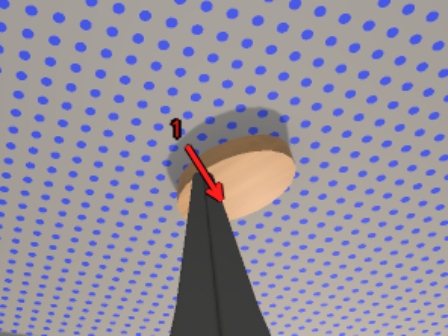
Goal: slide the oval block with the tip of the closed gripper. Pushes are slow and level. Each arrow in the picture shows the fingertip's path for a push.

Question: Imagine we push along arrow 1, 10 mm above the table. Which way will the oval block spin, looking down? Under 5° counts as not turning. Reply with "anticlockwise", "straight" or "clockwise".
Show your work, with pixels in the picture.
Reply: The push goes from (188, 147) to (220, 198).
In the picture, it goes mostly down.
The center of mass is at (233, 181).
The push's line passes left of the center of mass.
Pushing down, left of the center of mass, turns it counterclockwise.
Answer: anticlockwise
